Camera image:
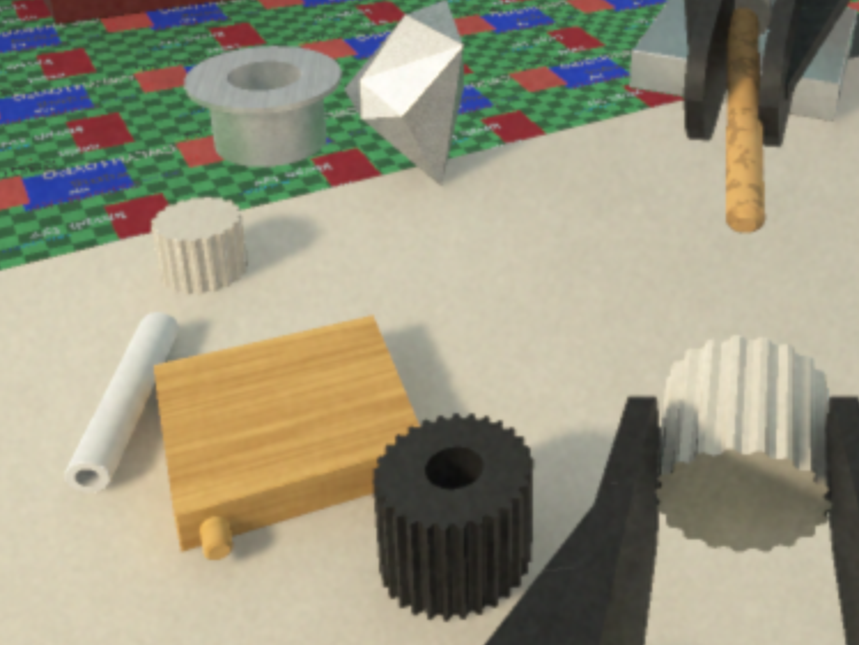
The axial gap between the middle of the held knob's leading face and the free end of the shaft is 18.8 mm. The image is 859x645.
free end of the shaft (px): (745, 225)
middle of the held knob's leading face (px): (747, 389)
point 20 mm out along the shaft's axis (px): (747, 337)
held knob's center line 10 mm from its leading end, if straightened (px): (748, 455)
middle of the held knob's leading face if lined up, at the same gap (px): (747, 330)
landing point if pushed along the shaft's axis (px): (746, 284)
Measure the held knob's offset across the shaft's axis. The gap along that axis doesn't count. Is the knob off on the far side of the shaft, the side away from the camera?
Yes
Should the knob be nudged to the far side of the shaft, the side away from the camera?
No
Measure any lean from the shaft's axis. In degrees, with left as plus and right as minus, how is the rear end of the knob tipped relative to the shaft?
+2.9°
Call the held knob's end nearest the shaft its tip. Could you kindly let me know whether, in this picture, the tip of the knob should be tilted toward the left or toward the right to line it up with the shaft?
The tip should be tilted toward the left.
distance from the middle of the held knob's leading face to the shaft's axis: 12 mm
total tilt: 2.9°
